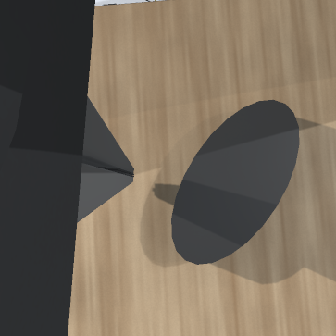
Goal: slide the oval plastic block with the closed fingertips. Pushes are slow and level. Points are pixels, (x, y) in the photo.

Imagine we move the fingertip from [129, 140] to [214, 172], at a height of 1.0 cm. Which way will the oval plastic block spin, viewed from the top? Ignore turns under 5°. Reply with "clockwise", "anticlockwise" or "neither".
neither
